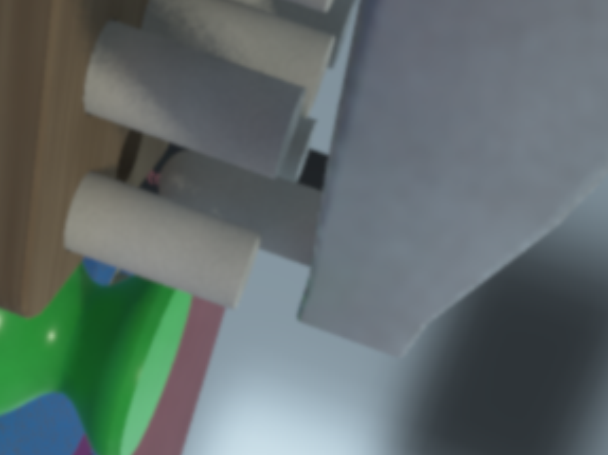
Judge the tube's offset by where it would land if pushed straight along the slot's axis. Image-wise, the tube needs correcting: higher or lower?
Higher
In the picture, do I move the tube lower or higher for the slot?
Move it higher in the picture.
